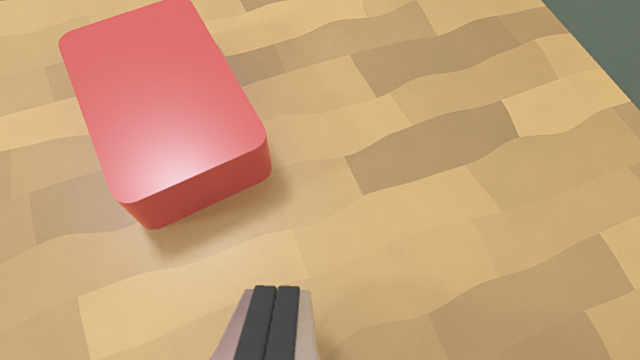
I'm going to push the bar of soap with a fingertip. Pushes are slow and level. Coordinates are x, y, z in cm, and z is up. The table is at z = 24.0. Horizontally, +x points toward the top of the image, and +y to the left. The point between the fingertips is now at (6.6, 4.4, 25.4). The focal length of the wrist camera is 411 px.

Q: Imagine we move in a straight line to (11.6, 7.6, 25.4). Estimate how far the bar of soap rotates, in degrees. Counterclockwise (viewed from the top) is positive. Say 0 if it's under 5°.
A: 0
